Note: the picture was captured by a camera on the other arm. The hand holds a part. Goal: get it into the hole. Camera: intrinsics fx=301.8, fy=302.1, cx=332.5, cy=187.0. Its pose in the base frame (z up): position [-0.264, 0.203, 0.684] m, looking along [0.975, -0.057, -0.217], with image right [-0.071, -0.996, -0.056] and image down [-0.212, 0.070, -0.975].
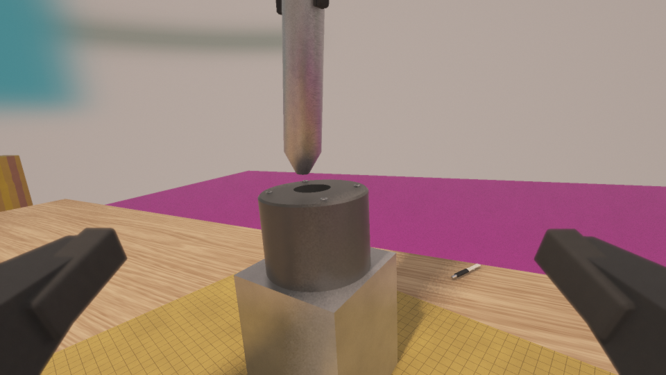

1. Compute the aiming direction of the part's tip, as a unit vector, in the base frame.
[0.08, 0.08, -0.99]

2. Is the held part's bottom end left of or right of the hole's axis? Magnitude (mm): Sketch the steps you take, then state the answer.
Tip at (302, 173), hole at (312, 188)
Gap along the axis ≈ 11.2 mm
Pushed straight in, it lands at (303, 187)
Its miss has a component of 8.3 px left
Scale that way ≈ 1.34 px/mm
Offset = 8.3 / 1.34 = 6.2 mm
Final answer: 6.2 mm left

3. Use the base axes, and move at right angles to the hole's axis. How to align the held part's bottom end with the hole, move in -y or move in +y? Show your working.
Move right ≈ 6.2 mm, along [0.03, -1.00, 0.00]
Move away from the camera ≈ -3.4 mm, along [1.00, 0.03, 0.00]
y: 6.2 × -1.0 + -3.4 × 0.03 = -6.3 mm
Final answer: -y

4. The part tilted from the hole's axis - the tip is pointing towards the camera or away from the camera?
away

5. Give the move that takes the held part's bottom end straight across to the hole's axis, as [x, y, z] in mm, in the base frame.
[-3.2, -6.3, 0.0]

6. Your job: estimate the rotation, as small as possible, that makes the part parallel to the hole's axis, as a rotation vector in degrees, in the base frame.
[-5, 4, 0]

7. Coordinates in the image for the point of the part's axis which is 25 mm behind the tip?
(302, 139)

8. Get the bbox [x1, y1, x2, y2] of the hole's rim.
[293, 184, 330, 192]

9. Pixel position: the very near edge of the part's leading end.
(302, 174)

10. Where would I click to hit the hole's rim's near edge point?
(312, 192)

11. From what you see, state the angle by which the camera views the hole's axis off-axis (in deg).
78

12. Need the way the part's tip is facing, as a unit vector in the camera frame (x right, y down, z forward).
[-0.03, 0.96, 0.28]

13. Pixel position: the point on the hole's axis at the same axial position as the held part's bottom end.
(311, 173)

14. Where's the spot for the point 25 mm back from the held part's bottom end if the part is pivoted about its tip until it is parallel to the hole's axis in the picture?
(299, 139)
